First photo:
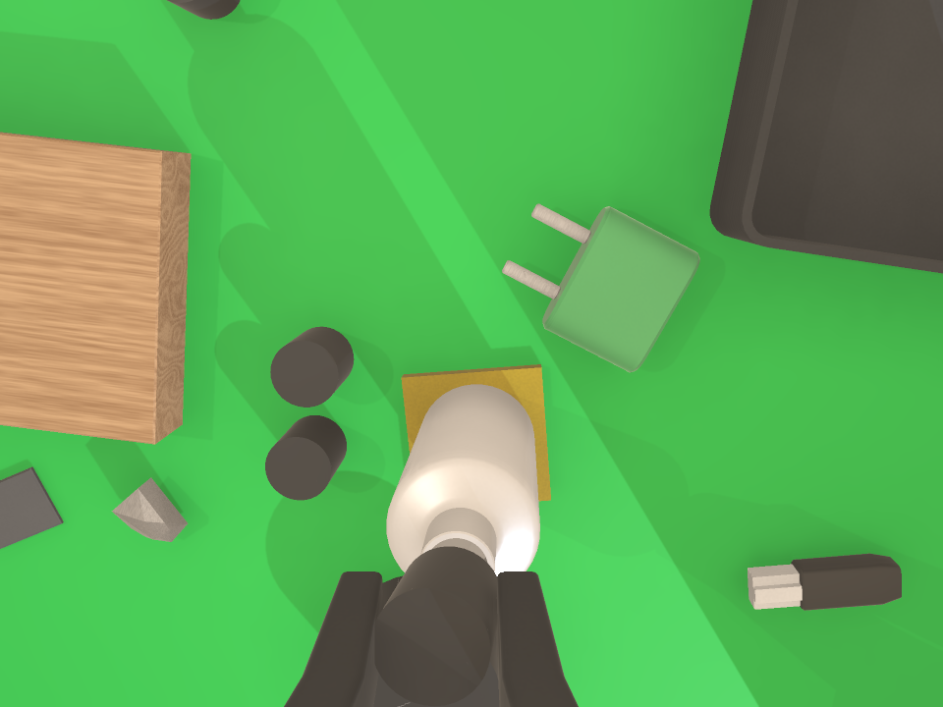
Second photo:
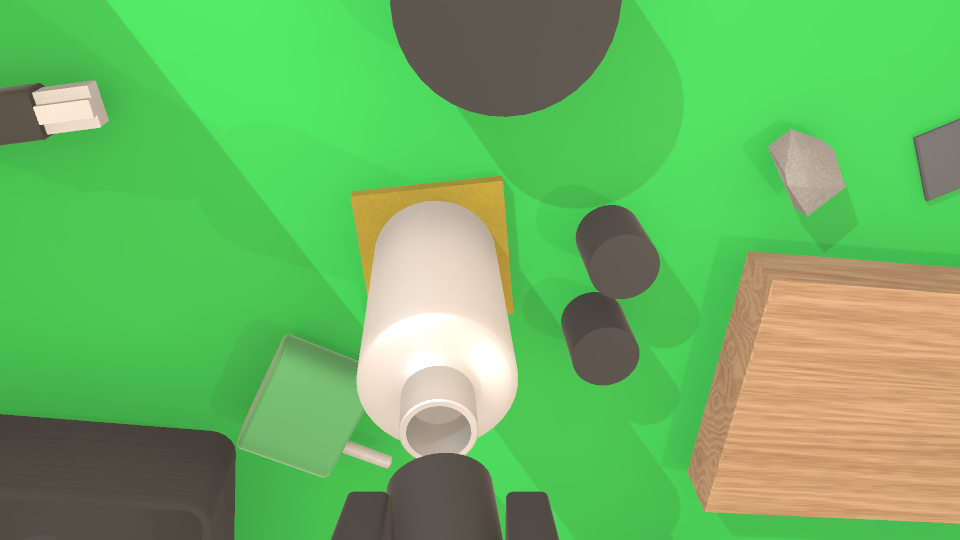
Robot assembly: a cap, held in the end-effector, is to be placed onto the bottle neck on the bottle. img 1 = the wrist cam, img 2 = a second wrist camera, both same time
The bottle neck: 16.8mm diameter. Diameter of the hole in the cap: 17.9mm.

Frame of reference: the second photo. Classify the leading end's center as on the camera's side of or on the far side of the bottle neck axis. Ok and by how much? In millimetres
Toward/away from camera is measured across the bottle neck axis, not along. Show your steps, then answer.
The second photo: leading end at (439, 489), bottle neck at (438, 433)
The first photo: leading end at (451, 596), bottle neck at (456, 567)
Let g be the gap along the axis, d the offset away from the second photo's camera, and s the offset to the right in the second photo
s ≈ 0.0 mm
In the second photo it looks 10.7 mm out along the axis: 0.6 g + 0.8 d = 10.7
In the first photo it looks 5.8 mm out along the axis: 0.46 g - 0.88 d + 0.13 s = 5.8
Solving: g = 15.7 mm, d = 1.6 mm
=> far side, 1.6 mm

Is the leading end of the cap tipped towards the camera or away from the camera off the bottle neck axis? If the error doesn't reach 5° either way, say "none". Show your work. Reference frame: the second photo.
Leading end at (439, 489)
10 mm back along its center line: (444, 531)
If it were straight, that would be at (440, 526)
The difference has a component of 6.0 px away from the camera
At about 4.15 px/mm, that's 6.0 / 4.15 = 1.4 mm
Its rear end leans asin(1.4 / 10) = 8° that way, so its leading end points towards the camera
=> towards

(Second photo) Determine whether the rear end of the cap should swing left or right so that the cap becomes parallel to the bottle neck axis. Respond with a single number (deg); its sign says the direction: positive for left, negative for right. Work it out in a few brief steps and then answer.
Leading end at (439, 489)
10 mm back along its center line: (444, 531)
If it were straight, that would be at (440, 526)
The difference has a component of 3.9 px right
At about 5.46 px/mm, that's 3.9 / 5.46 = 0.7 mm
Its rear end leans asin(0.7 / 10) = 4° that way, so its leading end points left
=> 4

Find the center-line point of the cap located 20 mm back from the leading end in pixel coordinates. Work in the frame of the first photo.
(433, 639)

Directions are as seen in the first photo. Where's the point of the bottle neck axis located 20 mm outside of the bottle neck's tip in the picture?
(449, 615)

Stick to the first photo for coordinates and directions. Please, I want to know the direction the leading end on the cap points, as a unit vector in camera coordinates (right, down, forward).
[0.13, -0.07, 0.99]

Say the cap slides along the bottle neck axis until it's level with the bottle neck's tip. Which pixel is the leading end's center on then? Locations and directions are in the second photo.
(438, 439)

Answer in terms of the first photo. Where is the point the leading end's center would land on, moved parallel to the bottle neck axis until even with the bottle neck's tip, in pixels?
(457, 560)

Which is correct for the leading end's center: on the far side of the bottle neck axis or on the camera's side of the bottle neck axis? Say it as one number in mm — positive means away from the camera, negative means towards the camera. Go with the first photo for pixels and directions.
-1.6

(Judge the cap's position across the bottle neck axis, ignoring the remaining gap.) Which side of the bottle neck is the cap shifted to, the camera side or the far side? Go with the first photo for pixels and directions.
The camera side, 1.6 mm.

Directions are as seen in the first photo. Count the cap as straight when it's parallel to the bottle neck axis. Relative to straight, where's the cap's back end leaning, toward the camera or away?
It's leaning toward the camera.

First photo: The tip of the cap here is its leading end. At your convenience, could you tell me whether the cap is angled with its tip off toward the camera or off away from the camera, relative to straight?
Away
